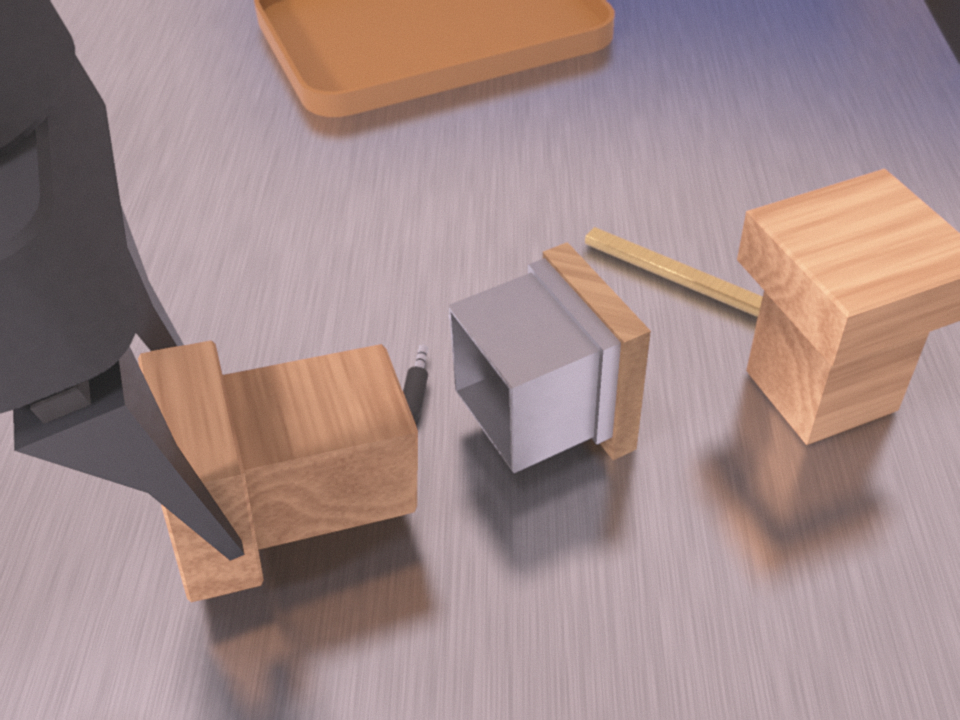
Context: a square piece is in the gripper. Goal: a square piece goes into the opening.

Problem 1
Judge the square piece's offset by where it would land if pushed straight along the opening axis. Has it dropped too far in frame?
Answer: Yes
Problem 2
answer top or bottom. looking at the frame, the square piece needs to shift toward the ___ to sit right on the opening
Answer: top
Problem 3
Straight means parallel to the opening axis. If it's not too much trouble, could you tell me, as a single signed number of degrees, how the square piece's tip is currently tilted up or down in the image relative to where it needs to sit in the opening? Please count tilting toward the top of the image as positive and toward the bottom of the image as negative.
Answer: -11°
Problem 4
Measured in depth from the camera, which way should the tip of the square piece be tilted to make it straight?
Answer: Away from the camera
